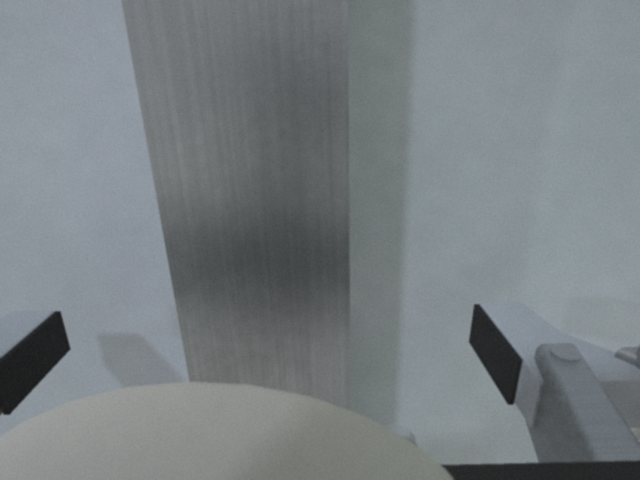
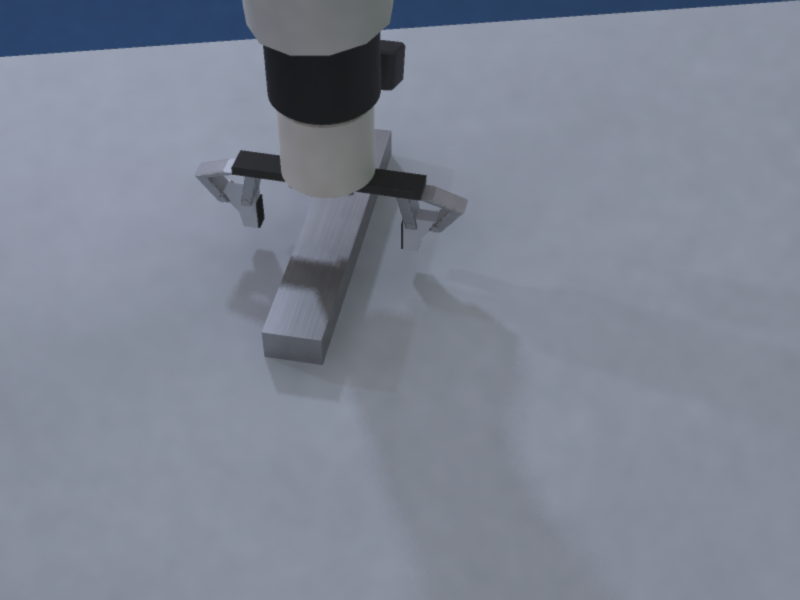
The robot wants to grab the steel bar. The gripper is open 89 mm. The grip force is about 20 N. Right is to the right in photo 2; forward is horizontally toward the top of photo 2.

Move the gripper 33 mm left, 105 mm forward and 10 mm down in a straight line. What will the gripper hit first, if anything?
The steel bar
